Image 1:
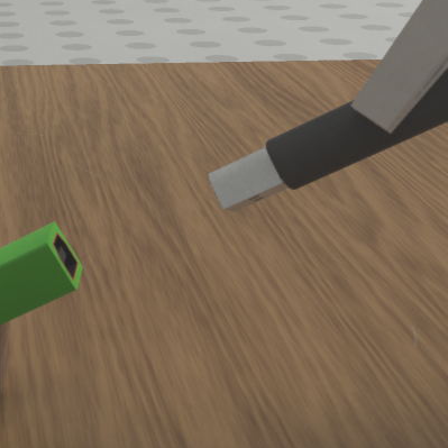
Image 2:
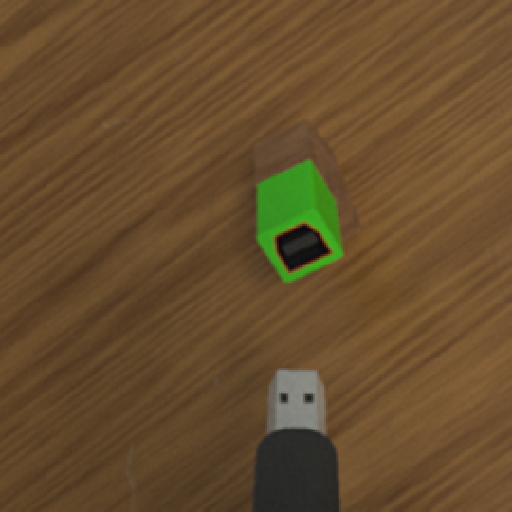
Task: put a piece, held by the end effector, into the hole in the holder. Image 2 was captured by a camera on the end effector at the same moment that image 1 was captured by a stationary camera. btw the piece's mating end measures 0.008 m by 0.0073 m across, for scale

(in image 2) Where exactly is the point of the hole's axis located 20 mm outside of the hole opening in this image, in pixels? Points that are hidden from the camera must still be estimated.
(305, 317)

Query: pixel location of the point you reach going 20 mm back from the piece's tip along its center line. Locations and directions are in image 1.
(320, 147)

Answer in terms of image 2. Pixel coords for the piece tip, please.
(296, 388)

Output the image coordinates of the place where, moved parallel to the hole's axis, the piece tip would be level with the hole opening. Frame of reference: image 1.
(67, 265)

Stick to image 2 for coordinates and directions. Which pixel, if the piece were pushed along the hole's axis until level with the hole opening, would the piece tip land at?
(289, 258)

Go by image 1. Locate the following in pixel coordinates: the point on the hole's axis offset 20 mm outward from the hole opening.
(153, 212)

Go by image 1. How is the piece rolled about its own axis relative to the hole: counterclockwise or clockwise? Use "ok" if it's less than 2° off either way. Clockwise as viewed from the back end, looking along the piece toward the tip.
Clockwise

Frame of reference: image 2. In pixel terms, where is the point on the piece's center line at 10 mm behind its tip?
(296, 441)

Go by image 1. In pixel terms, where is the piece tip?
(219, 193)

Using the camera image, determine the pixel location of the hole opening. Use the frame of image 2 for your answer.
(300, 246)

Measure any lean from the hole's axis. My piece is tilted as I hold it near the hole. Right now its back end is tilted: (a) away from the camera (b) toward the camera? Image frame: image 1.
b

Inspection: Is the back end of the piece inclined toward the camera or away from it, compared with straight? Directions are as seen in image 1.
The back end is inclined 2° toward the camera.

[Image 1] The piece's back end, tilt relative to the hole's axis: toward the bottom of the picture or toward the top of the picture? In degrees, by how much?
Down, 1°

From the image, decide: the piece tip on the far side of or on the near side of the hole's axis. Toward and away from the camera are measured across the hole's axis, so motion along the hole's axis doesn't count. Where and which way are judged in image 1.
Near side

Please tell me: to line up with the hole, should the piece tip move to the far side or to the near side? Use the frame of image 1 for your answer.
Far side

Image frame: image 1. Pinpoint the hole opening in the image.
(65, 254)

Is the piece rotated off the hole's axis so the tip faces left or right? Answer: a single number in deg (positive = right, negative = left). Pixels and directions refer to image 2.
2

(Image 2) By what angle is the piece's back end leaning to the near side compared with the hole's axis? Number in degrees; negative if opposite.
-1
